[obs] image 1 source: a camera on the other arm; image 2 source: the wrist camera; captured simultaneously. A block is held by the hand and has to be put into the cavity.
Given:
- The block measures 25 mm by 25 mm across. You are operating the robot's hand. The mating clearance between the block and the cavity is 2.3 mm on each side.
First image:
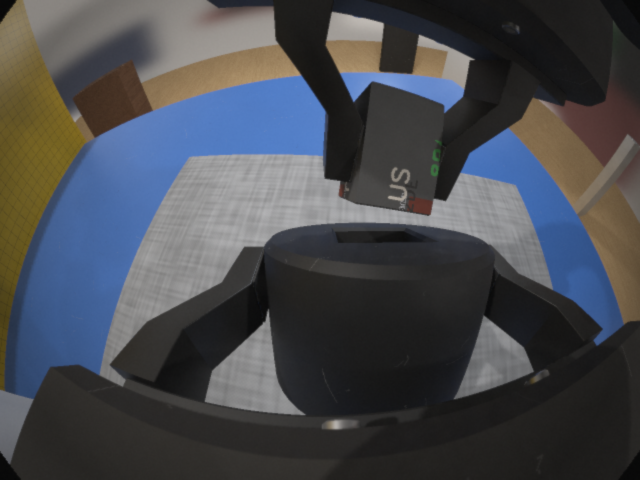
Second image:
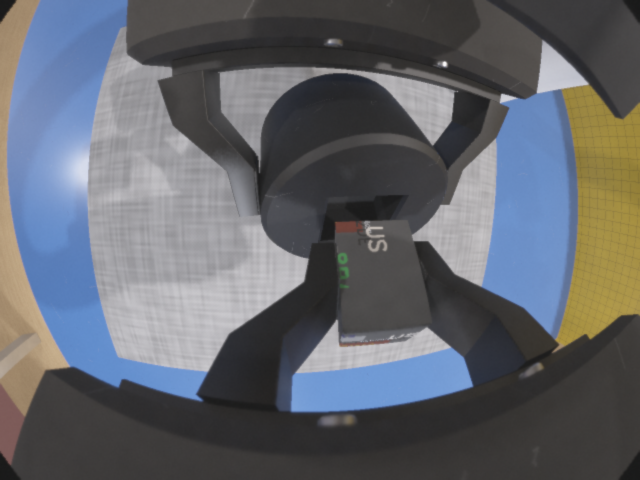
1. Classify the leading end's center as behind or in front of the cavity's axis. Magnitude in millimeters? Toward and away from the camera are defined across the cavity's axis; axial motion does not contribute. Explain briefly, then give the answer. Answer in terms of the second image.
The second image: leading end at (367, 240), cavity at (360, 221)
The first image: leading end at (380, 205), cavity at (378, 233)
Let g be the gap along the axis, d the offset away from the second image's camera, and s the offset to the right in the second image
s ≈ 0.7 mm
In the second image it looks 7.6 mm out along the axis: 0.85 g + 0.52 d = 7.6
In the first image it looks 0.6 mm across the axis (right is positive): -0.6 d - 0.8 s = 0.6
Solving: g = 10.1 mm, d = -1.9 mm
=> 1.9 mm in front
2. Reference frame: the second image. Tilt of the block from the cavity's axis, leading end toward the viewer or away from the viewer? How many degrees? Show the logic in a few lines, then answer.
If it were straight, the block would be seen about 63° from end-on
It's seen about 57° from end-on
Its tail end leans 63 - 57 = 6° toward the viewer, so its leading end points away from the viewer
=> 6 deg away
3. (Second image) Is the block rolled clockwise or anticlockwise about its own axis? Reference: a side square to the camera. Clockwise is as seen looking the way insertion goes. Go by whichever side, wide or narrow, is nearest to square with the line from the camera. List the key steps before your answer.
Across its leading end, its midline runs from (336, 241) to (397, 239)
Square to the camera, that would run from (336, 245) to (398, 235)
So it's rolled about 13° clockwise
=> clockwise
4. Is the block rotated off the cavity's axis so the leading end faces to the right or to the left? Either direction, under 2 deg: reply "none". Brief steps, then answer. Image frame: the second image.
Leading end at (367, 240)
30 mm back along its center line: (378, 318)
If it were straight, that would be at (389, 317)
The difference has a component of 10.3 px to the left
At about 3.06 px/mm, that's 10.3 / 3.06 = 3.4 mm
Its tail end leans asin(3.4 / 30) = 7° that way, so its leading end points to the right
=> right
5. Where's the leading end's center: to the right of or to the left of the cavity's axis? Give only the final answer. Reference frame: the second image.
right
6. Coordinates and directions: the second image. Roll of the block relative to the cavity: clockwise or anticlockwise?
anticlockwise
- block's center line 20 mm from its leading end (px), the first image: (389, 147)
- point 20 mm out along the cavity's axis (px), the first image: (379, 176)
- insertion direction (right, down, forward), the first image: [0.01, 0.98, 0.17]
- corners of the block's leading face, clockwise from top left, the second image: (336, 221), (405, 219), (391, 255), (335, 257)
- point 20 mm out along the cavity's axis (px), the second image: (373, 266)
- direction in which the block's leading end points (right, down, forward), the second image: [-0.02, -0.82, 0.57]
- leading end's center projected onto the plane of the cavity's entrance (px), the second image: (361, 219)
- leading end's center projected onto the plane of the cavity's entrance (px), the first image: (379, 234)
